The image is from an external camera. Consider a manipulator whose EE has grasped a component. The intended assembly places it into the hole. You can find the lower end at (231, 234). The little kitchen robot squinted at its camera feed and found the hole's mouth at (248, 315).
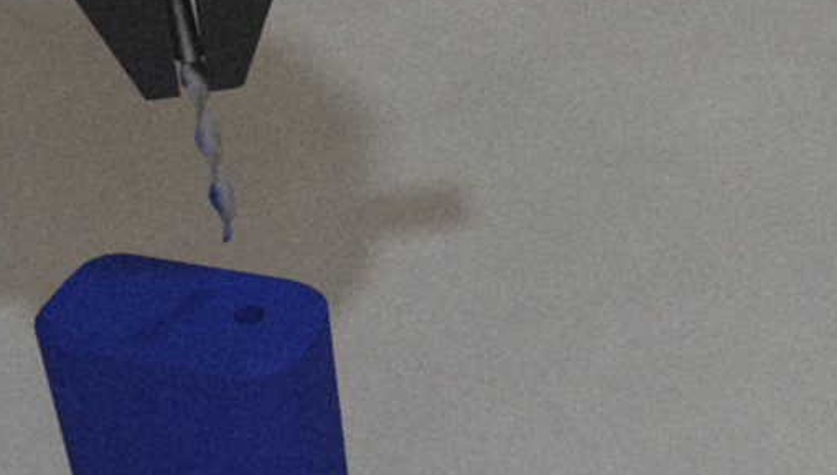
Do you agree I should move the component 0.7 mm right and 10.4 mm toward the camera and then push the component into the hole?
Not yet. Tilt the component's tail end 3.4 degrees right, pivoting on its lower end. Then make that move, and push it straight in.
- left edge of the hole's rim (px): (232, 317)
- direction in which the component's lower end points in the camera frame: [0.10, 0.80, 0.60]
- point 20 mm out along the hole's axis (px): (229, 194)
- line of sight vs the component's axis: 56.8 degrees
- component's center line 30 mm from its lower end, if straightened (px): (200, 45)
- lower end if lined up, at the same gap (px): (242, 275)
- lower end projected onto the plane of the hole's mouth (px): (237, 274)
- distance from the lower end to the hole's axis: 10.4 mm
